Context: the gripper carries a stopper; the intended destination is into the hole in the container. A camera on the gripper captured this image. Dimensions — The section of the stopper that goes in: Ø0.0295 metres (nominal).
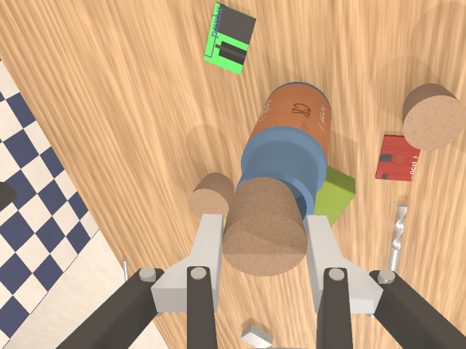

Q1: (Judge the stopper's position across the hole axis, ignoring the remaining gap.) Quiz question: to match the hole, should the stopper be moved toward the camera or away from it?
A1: Away from it
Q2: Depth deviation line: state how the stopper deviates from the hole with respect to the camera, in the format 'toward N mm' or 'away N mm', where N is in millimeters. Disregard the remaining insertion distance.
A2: toward 7.1 mm
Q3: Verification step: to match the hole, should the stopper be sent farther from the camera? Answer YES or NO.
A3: YES
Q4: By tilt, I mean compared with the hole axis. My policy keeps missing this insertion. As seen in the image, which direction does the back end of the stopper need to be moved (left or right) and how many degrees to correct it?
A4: Left, 11 degrees
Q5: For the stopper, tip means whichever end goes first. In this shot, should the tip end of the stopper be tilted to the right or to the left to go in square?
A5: It should be tilted to the right.
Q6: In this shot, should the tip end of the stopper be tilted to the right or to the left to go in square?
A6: It should be tilted to the right.
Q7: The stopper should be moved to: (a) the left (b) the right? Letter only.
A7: b
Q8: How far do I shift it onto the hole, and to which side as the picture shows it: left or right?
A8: 4.4 mm to the right
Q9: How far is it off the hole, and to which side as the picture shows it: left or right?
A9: 4.4 mm to the left
